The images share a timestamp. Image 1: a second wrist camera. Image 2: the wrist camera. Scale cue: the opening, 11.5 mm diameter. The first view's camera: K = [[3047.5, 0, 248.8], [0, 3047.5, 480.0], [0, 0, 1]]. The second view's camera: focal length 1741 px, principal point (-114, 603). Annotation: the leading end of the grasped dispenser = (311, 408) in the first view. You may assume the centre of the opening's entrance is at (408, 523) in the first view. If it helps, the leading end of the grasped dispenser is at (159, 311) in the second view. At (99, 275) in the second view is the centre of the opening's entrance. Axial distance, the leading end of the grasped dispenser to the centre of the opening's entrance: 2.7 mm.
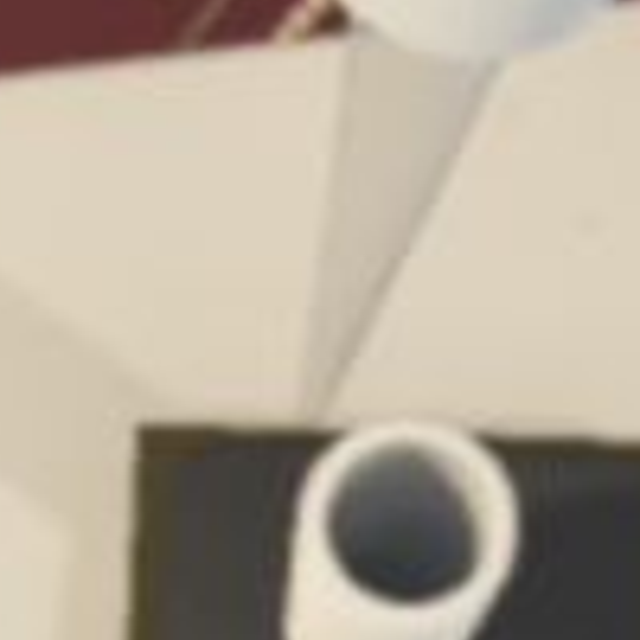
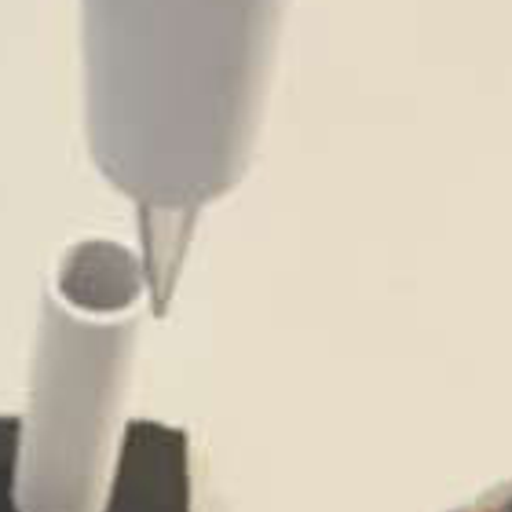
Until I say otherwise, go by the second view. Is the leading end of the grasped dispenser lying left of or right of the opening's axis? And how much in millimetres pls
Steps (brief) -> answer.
Leading end at (159, 311), opening at (99, 275)
Gap along the axis ≈ 2.7 mm
Pushed straight in, it lands at (156, 324)
Its miss has a component of 65.0 px right
Scale that way ≈ 8.08 px/mm
Offset = 65.0 / 8.08 = 8.0 mm
=> Right, 8.0 mm
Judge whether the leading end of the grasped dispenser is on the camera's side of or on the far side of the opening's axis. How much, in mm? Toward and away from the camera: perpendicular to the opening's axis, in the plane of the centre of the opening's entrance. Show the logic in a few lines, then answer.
Leading end at (159, 311), opening at (99, 275)
Gap along the axis ≈ 2.7 mm
Pushed straight in, it lands at (156, 324)
Its miss has a component of 37.2 px towards the camera
Scale that way ≈ 6.63 px/mm
Offset = 37.2 / 6.63 = 5.6 mm
=> Camera's side, 5.6 mm
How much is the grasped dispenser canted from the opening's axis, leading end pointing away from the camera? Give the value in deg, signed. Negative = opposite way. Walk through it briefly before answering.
Leading end at (159, 311)
50 mm back along its center line: (173, 140)
If it were straight, that would be at (231, 9)
The difference has a component of 121.0 px towards the camera
At about 8.08 px/mm, that's 121.0 / 8.08 = 15.0 mm
Its back end leans asin(15.0 / 50) = 17° that way, so its leading end points away from the camera
=> 17
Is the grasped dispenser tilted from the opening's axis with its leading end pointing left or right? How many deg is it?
Right, 3 degrees
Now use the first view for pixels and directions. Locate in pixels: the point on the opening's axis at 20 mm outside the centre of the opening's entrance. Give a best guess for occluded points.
(426, 472)
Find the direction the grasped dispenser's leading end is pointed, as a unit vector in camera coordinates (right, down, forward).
[-0.13, 0.44, 0.89]
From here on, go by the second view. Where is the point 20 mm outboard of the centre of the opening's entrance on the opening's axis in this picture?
(118, 171)
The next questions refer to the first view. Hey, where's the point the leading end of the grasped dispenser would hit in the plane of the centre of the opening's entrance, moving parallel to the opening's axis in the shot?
(310, 416)
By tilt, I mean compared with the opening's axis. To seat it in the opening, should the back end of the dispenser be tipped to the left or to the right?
left
